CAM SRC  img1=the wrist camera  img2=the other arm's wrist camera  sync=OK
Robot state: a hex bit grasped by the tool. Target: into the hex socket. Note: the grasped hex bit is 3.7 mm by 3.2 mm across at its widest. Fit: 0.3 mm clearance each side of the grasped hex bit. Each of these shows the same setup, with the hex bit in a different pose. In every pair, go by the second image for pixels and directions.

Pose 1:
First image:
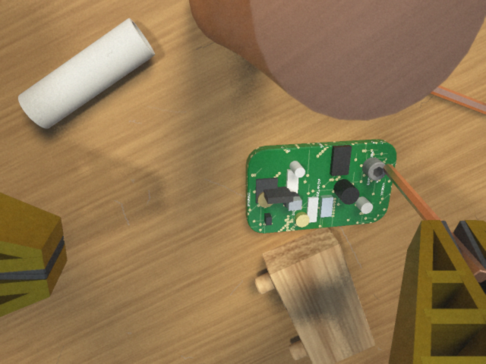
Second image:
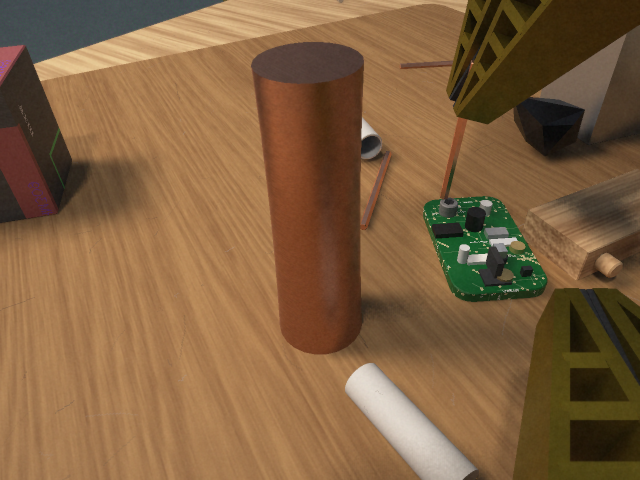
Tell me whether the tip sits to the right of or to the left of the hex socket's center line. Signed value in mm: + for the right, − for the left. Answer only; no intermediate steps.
-3
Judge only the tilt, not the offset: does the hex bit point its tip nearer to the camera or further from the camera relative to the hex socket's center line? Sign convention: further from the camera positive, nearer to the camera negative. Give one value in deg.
9
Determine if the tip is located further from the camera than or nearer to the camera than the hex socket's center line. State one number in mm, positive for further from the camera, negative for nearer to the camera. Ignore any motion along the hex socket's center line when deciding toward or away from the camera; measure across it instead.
2
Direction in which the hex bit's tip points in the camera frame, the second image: [0.02, 0.64, 0.76]
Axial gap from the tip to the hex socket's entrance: 0 mm

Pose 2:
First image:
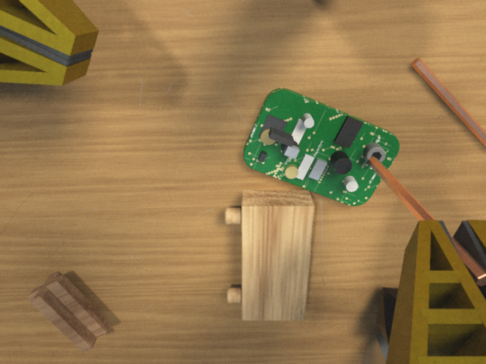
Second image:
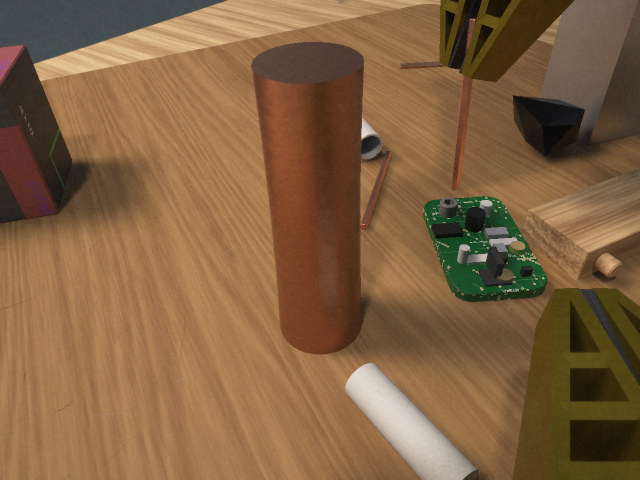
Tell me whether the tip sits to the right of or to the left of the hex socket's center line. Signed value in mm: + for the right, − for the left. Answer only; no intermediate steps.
1
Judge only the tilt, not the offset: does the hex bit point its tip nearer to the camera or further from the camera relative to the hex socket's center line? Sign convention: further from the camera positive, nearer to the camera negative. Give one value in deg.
-7
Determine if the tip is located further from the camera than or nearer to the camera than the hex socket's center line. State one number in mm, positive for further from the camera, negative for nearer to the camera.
-5
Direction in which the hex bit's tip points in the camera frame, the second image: [0.04, 0.84, 0.53]
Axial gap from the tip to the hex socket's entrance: 10 mm

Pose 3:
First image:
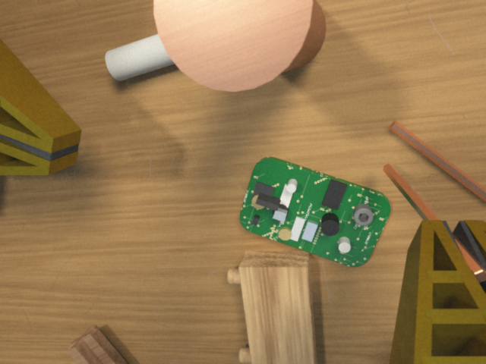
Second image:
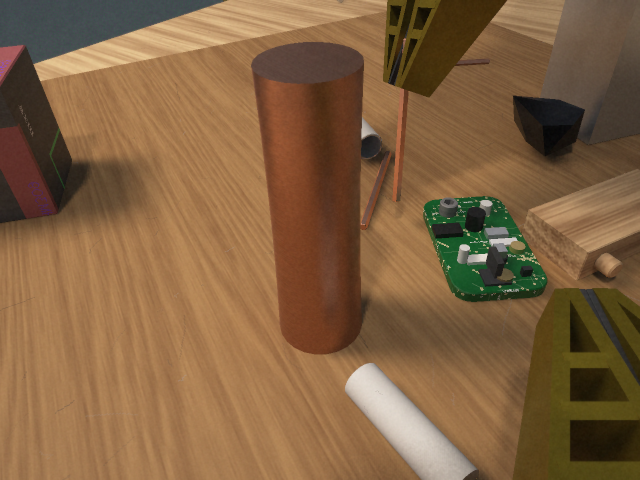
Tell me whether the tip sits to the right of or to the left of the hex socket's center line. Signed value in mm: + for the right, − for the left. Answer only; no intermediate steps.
-21
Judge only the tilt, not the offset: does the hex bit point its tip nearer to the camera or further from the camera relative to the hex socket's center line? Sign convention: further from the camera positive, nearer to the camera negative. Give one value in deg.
-13
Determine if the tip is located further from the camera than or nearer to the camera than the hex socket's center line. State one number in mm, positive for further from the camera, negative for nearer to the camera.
-6
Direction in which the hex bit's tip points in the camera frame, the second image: [0.00, 0.89, 0.45]
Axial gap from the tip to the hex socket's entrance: 2 mm

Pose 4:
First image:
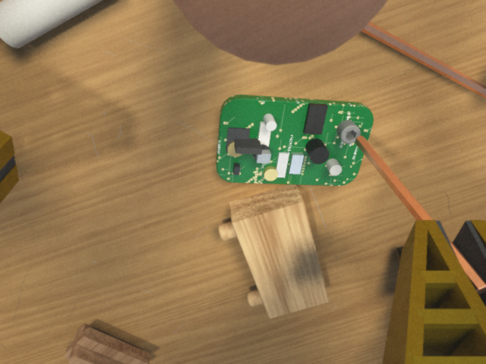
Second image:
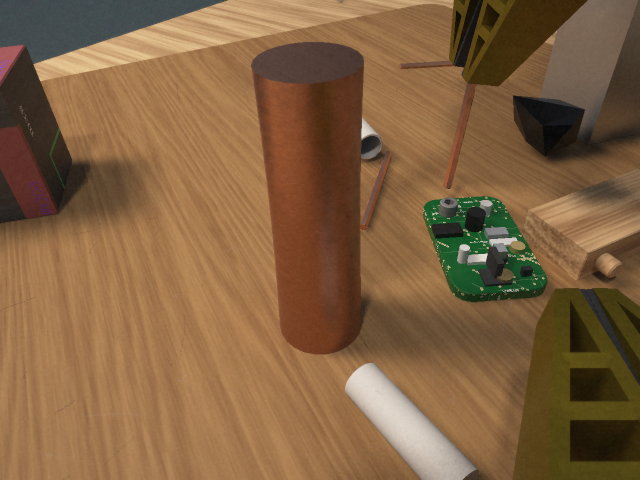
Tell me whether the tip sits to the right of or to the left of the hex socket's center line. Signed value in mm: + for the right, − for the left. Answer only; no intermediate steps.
-2
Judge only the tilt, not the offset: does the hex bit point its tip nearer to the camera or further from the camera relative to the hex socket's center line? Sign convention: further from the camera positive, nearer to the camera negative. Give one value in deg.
-10
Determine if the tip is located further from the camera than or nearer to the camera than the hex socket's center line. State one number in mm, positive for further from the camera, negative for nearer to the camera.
-1
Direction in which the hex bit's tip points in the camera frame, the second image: [-0.09, 0.85, 0.52]
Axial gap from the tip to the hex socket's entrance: 8 mm

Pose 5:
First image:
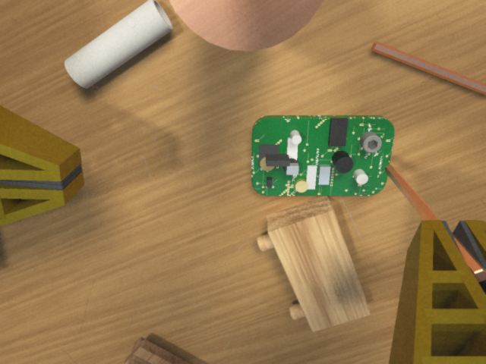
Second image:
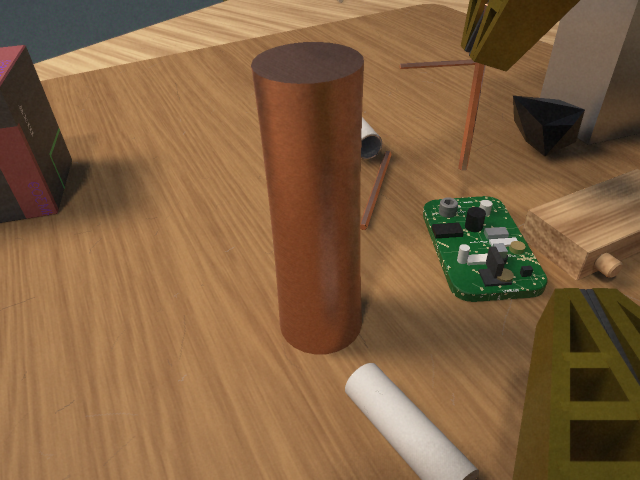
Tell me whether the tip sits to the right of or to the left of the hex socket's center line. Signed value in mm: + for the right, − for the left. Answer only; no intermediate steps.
3
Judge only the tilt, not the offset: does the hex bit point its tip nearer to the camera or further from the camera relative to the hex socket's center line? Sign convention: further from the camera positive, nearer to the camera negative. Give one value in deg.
1
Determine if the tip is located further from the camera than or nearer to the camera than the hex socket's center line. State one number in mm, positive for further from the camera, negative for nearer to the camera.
4
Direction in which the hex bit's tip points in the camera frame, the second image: [0.04, 0.76, 0.65]
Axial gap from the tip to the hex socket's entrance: 14 mm
